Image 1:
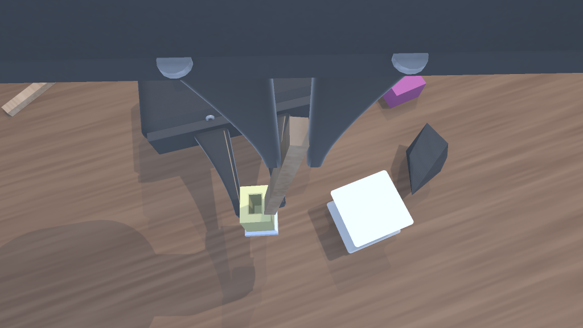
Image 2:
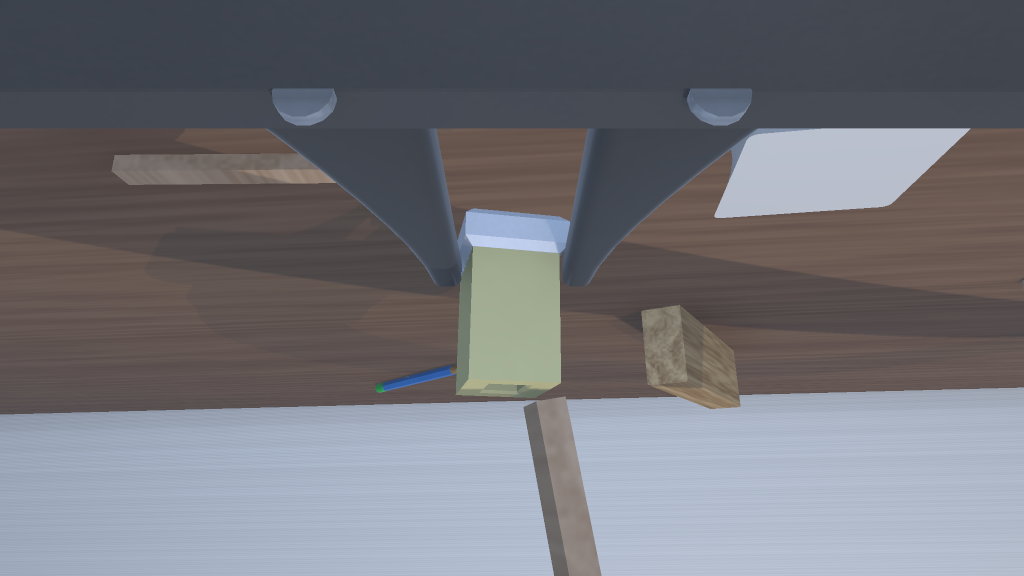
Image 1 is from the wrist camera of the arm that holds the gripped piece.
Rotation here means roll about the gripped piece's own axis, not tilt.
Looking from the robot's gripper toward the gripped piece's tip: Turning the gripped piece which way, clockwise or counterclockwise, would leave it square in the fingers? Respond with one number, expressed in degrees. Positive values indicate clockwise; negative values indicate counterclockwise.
0
